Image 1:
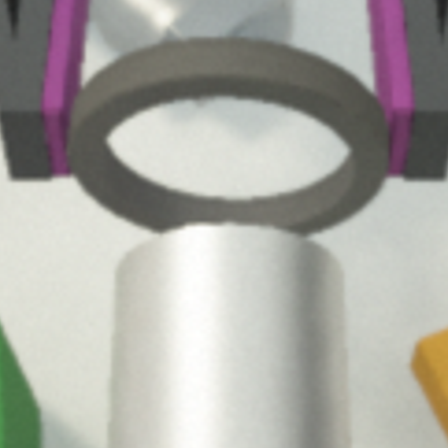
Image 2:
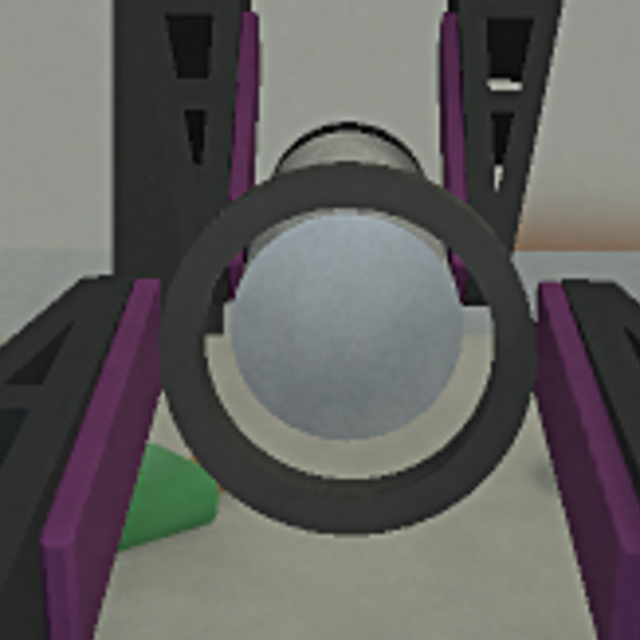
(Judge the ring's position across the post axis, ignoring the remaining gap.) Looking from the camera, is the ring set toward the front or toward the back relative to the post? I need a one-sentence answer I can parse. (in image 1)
It is set toward the front.
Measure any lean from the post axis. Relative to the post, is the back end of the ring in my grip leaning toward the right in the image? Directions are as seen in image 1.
Yes
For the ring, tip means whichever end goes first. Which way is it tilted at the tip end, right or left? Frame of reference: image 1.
left
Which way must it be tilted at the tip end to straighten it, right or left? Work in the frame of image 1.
right
